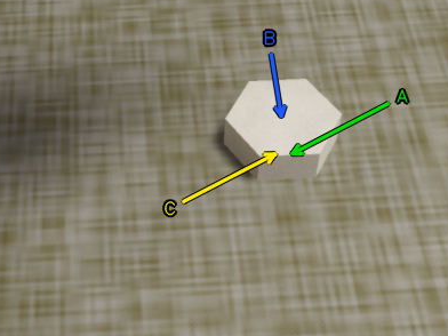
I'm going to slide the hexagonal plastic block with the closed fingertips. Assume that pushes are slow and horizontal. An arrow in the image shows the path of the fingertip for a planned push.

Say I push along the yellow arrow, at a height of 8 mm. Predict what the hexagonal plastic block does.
It slides, and turns counterclockwise by about 15° (seen from above).
